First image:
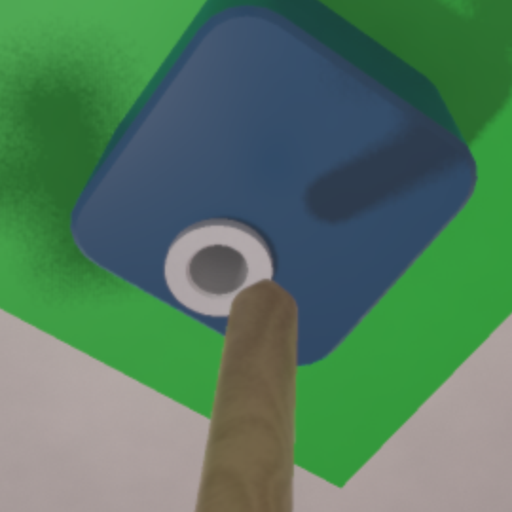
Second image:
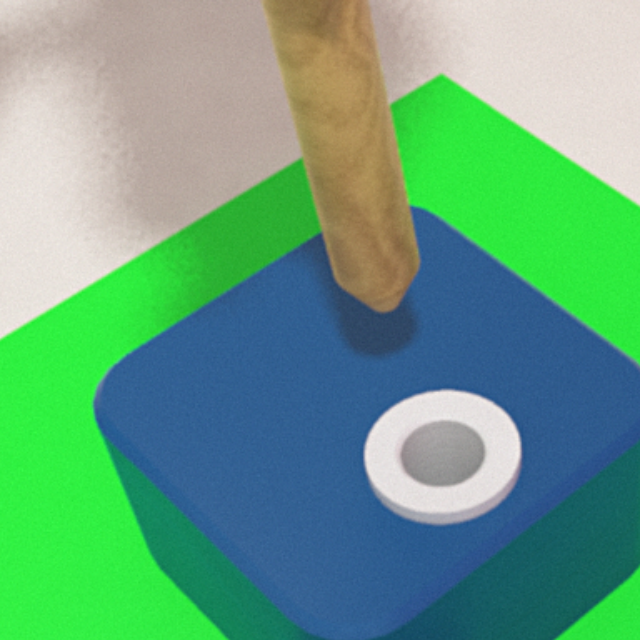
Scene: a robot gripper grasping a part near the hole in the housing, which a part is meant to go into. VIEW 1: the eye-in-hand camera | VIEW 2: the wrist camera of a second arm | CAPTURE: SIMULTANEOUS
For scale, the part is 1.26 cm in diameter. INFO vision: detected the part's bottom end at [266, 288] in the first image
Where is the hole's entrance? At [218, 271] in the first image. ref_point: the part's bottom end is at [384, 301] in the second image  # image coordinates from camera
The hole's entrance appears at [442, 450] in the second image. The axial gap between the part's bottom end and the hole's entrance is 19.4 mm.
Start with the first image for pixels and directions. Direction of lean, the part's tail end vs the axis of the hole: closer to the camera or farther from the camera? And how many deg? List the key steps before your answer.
If it were straight, the part would be seen about 37° from end-on
It's seen about 34° from end-on
Its tail end leans 37 - 34 = 3° closer to the camera, so its tip points farther from the camera
Answer: Closer, 3°

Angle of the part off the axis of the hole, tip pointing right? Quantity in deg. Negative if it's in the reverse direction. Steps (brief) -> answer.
Tip at [266, 288]
30 mm back along its center line: [254, 403]
If it were straight, that would be at [260, 410]
The difference has a component of 6.8 px left
At about 6.44 px/mm, that's 6.8 / 6.44 = 1.1 mm
Its tail end leans asin(1.1 / 30) = 2° that way, so its tip points right
Answer: 2

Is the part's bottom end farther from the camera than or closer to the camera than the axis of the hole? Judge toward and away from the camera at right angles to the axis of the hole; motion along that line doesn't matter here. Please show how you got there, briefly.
The first image: tip at [266, 288], hole at [218, 271]
The second image: tip at [384, 301], hole at [442, 450]
Let g be the gap along the axis, d the offset away from the first image's camera, and s the offset to the right in the first image
s ≈ 10.3 mm
In the first image it looks 2.0 mm out along the axis: 0.59 g + 0.81 d - 0.04 s = 2.0
In the second image it looks 23.0 mm out along the axis: 0.63 g - 0.32 d + 0.71 s = 23.0
Solving: g = 19.3 mm, d = -11.1 mm
Answer: Closer
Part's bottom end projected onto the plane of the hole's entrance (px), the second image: [398, 386]
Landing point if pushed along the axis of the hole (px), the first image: [268, 233]
